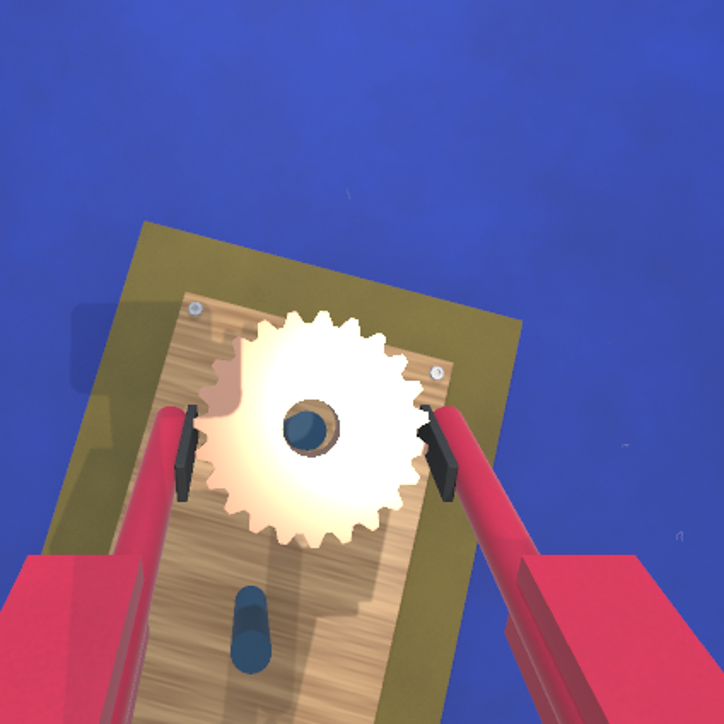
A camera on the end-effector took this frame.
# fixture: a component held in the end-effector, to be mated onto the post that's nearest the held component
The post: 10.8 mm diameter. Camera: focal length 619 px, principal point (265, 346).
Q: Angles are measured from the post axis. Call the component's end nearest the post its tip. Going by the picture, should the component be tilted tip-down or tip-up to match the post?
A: tip-down
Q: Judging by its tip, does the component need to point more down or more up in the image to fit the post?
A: down
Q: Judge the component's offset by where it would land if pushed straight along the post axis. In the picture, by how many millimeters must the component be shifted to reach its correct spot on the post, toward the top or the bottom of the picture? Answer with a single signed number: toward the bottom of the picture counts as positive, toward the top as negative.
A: +1 mm
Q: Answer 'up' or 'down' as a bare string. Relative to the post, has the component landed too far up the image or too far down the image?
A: up
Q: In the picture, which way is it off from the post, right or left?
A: left
